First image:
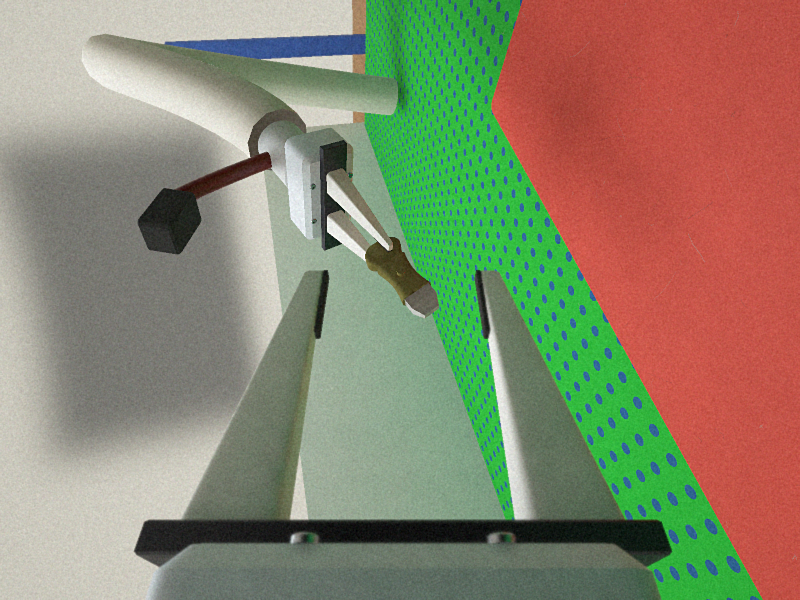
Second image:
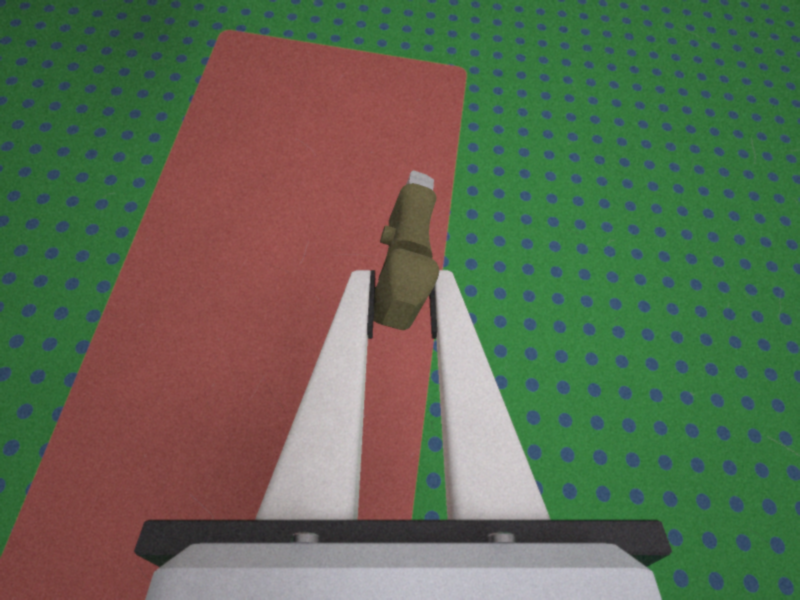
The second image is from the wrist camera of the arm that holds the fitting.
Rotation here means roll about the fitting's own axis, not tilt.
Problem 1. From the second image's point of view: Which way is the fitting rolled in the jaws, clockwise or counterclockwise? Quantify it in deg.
clockwise, 18 degrees
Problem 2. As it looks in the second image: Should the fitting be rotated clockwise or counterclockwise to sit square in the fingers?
counterclockwise
